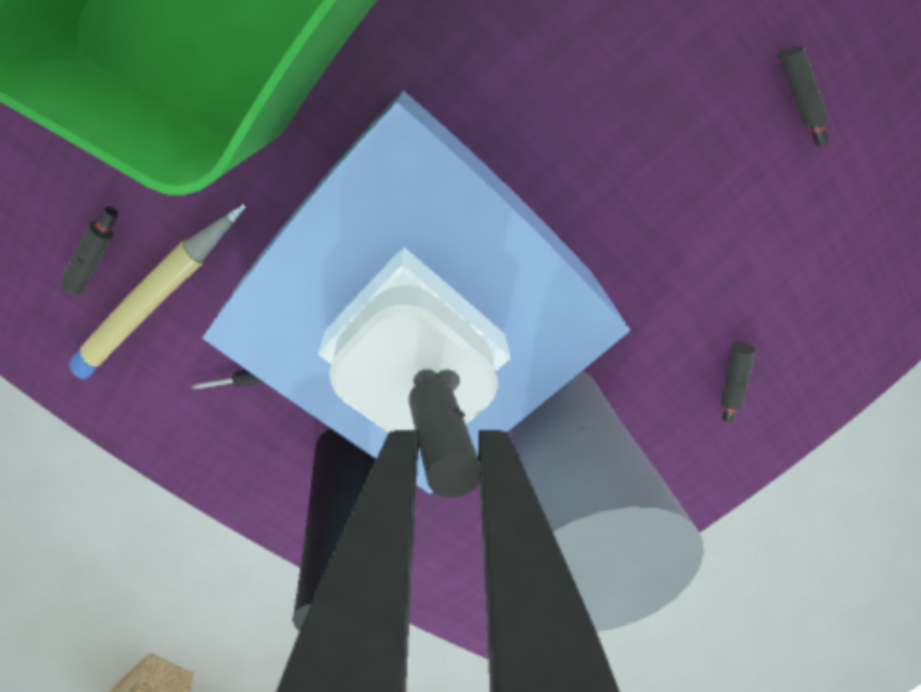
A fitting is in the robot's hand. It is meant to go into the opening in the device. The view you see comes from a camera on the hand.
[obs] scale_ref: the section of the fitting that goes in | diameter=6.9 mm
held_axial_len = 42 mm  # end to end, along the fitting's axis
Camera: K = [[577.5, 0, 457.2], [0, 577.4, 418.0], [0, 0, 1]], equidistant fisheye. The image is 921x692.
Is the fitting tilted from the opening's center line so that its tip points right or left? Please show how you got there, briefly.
Tip at (425, 379)
30 mm back along its center line: (444, 443)
If it were straight, that would be at (427, 450)
The difference has a component of 18.1 px right
At about 4.4 px/mm, that's 18.1 / 4.4 = 4.1 mm
Its rear end leans asin(4.1 / 30) = 8° that way, so its tip points left
Answer: Left
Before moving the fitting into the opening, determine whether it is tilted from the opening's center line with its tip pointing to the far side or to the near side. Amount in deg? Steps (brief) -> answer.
Tip at (425, 379)
30 mm back along its center line: (444, 443)
If it were straight, that would be at (427, 450)
The difference has a component of 5.4 px to the near side
At about 3.42 px/mm, that's 5.4 / 3.42 = 1.6 mm
Its rear end leans asin(1.6 / 30) = 3° that way, so its tip points to the far side
Answer: Far side, 3 deg
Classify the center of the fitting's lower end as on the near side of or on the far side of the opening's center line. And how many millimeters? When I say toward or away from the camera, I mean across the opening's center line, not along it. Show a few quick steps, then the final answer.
Tip at (425, 379), opening at (446, 381)
Gap along the axis ≈ 1.8 mm
Pushed straight in, it lands at (425, 376)
Its miss has a component of 6.0 px to the near side
Scale that way ≈ 3.09 px/mm
Offset = 6.0 / 3.09 = 1.9 mm
Answer: Near side, 1.9 mm
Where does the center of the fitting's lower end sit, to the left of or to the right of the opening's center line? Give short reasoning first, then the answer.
Tip at (425, 379), opening at (446, 381)
Gap along the axis ≈ 1.8 mm
Pushed straight in, it lands at (425, 376)
Its miss has a component of 20.8 px left
Scale that way ≈ 3.65 px/mm
Offset = 20.8 / 3.65 = 5.7 mm
Answer: Left
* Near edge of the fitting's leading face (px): (425, 368)
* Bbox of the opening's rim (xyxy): [433, 370, 459, 392]
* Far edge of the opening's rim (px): (447, 392)
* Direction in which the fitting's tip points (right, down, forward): [-0.19, -0.54, 0.82]
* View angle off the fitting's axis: 30 deg
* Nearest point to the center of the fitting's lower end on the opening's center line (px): (447, 384)
